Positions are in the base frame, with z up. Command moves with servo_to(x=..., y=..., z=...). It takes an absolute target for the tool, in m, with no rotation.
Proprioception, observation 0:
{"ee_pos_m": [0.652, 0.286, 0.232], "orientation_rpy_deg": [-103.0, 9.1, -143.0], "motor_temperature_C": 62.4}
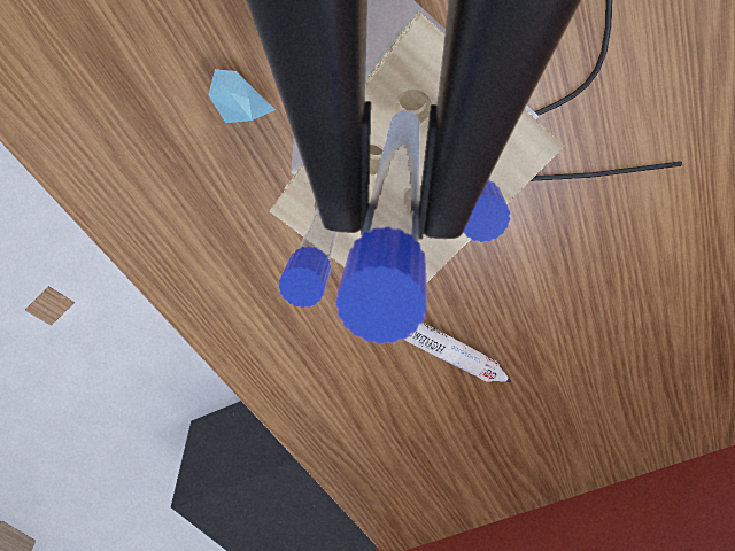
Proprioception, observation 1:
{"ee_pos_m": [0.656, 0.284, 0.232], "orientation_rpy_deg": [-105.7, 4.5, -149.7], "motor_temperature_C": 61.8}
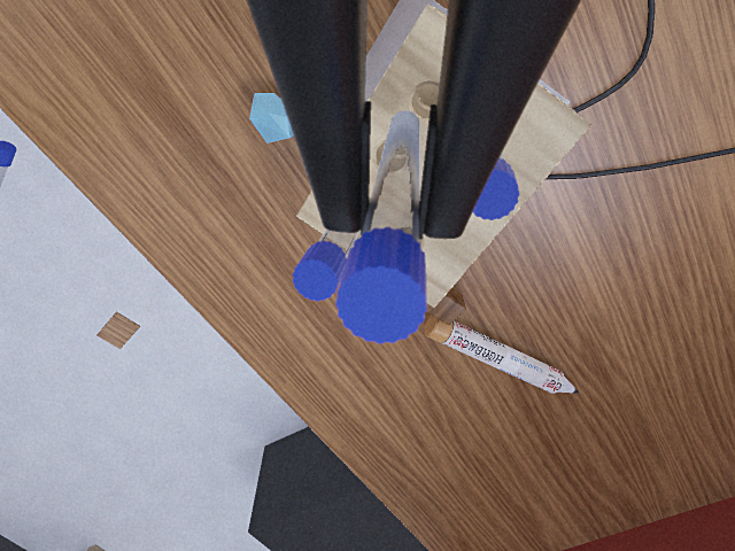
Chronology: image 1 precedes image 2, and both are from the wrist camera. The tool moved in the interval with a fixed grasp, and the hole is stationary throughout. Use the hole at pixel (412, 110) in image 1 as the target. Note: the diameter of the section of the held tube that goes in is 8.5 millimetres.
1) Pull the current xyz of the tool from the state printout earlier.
[0.656, 0.284, 0.232]

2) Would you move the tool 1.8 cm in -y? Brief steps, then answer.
Now at [0.656, 0.284, 0.232]
Move by [0.000, -0.018, 0.000]
x: 0.656 + 0.000 = 0.656
y: 0.284 - 0.018 = 0.266
z: 0.232 + 0.000 = 0.232
So: servo_to(x=0.656, y=0.266, z=0.232)

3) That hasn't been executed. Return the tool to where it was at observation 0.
servo_to(x=0.652, y=0.286, z=0.232)

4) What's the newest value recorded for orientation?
[-105.7, 4.5, -149.7]
